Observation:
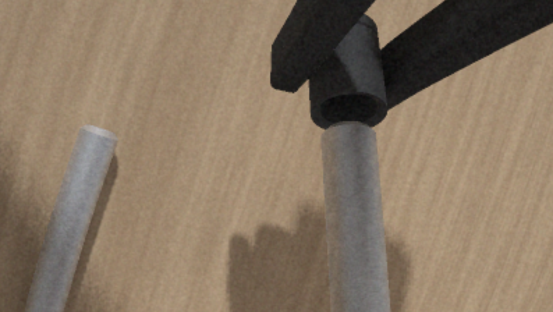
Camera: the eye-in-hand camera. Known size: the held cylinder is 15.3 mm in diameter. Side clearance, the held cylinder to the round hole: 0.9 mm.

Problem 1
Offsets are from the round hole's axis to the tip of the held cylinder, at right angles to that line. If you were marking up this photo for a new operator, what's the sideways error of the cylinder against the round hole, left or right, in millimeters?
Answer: Left, 0.7 mm

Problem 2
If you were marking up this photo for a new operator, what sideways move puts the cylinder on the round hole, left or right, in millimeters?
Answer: Right, 0.7 mm

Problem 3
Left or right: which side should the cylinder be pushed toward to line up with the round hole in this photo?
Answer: right

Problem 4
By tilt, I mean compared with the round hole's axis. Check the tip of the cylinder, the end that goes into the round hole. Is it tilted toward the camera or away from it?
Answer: Toward the camera

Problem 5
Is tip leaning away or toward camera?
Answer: toward

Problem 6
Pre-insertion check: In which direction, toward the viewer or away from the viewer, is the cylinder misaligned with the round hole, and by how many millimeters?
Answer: Toward the viewer, 4.5 mm

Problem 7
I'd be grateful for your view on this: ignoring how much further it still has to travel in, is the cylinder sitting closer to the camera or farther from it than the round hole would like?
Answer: closer
